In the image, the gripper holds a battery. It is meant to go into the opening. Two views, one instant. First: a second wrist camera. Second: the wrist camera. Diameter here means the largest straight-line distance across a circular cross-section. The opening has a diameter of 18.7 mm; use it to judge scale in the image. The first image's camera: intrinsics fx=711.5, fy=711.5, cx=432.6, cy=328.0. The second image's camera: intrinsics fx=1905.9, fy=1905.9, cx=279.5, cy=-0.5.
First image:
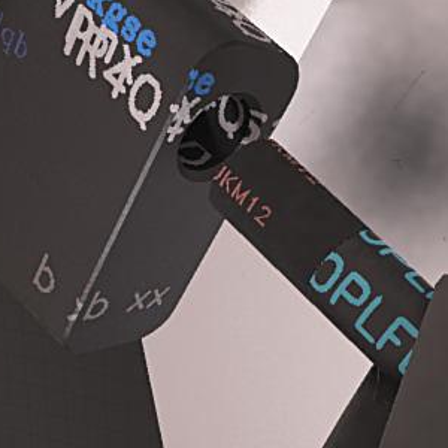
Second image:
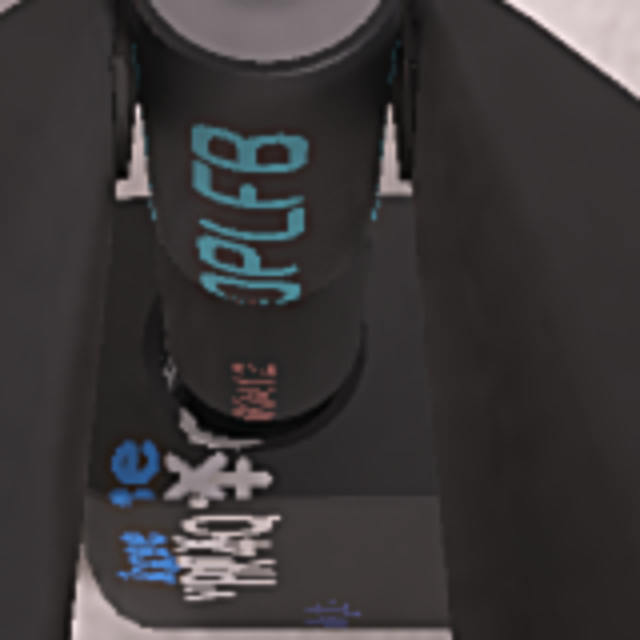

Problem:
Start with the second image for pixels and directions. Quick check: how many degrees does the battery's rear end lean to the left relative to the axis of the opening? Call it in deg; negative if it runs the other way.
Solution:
-1
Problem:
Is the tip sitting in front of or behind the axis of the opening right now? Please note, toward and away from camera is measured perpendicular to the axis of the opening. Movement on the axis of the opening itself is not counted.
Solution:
in front
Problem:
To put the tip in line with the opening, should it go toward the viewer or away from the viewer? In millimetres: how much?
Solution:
2.6 mm away
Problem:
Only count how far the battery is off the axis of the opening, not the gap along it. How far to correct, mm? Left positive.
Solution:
0.9 mm
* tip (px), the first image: [244, 174]
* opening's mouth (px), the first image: [221, 139]
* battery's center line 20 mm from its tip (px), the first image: [312, 239]
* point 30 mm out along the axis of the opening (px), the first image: [322, 230]
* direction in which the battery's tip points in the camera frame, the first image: [-0.71, -0.68, 0.18]
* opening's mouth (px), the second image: [254, 342]
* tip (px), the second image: [263, 327]
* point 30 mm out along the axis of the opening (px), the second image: [245, 213]
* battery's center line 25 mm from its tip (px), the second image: [263, 213]
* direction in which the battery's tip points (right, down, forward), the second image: [-0.01, 0.52, 0.85]
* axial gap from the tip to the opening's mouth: 10.4 mm
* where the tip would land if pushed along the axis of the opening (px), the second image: [265, 367]
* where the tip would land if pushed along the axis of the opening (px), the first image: [210, 142]
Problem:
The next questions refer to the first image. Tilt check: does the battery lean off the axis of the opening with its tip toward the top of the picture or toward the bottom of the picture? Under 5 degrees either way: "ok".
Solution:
ok
